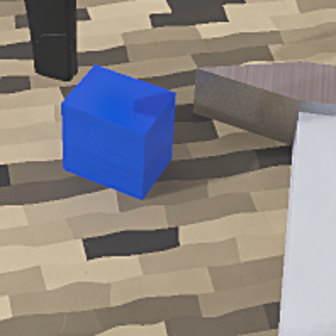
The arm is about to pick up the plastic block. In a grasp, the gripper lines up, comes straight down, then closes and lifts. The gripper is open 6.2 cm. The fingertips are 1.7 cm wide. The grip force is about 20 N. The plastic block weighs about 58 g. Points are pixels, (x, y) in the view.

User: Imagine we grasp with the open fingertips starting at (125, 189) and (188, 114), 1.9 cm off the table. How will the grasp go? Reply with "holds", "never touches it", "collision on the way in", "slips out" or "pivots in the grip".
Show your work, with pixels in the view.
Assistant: Way in: clear.
The fingers overlap it by 2.5 cm from their tips.
Width at the pads: 3.2 cm
Once gripped, the pads press on it head-on.
Weight: about 58 g
Center of mass: (118, 132), 2.0 cm horizontally from the middle of where it's gripped
The pads can hold that.
Answer: holds
